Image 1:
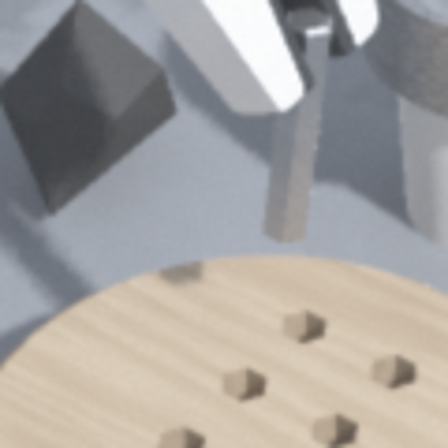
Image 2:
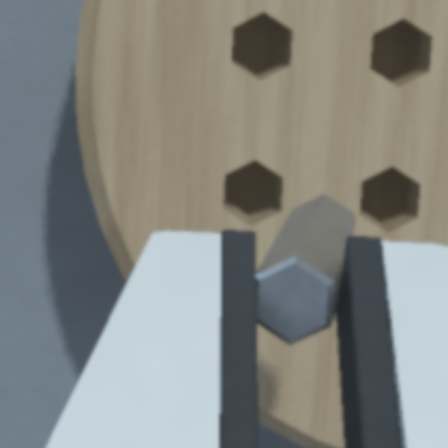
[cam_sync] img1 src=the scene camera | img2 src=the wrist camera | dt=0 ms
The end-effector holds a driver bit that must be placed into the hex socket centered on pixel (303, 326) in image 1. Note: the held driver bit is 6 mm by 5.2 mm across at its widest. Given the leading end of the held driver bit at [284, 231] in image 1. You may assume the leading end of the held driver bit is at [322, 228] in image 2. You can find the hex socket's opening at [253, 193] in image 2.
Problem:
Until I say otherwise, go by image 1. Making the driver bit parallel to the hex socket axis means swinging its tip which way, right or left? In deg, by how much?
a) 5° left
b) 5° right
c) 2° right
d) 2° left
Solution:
b
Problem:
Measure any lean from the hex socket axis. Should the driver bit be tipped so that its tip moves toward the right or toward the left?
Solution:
Its tip should move toward the right.
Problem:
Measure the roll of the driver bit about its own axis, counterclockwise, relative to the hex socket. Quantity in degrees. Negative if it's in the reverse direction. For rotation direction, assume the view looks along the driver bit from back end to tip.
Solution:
0
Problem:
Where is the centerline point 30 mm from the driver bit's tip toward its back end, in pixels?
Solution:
[309, 20]
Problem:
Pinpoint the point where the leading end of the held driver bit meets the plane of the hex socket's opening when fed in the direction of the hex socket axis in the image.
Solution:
[282, 349]
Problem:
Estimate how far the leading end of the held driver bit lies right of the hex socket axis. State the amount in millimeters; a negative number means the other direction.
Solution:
-3
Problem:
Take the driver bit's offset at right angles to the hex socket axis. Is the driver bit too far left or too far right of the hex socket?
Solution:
left
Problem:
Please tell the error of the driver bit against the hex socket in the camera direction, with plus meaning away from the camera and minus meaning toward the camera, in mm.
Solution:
-4 mm
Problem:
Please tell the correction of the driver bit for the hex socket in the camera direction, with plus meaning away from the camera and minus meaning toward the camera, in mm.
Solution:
+4 mm
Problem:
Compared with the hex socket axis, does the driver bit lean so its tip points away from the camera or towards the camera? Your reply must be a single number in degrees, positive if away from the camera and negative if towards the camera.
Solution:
-7
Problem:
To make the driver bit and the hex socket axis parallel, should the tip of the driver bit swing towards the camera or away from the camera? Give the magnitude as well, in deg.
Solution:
Away, 7°
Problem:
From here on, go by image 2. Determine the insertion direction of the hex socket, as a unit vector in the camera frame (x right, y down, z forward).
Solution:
[0.03, -0.20, 0.98]
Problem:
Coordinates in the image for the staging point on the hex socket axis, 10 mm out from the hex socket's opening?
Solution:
[257, 209]
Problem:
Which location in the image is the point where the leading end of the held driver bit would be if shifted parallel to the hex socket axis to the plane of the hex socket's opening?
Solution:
[305, 194]
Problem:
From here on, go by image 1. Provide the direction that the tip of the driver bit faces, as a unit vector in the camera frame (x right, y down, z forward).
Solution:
[-0.08, 0.77, 0.63]
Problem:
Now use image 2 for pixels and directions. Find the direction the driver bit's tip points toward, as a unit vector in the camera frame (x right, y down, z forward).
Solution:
[0.18, -0.19, 0.96]
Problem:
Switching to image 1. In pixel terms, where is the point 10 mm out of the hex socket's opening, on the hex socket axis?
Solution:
[305, 269]
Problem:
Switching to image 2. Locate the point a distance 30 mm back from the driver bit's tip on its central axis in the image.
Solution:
[292, 301]
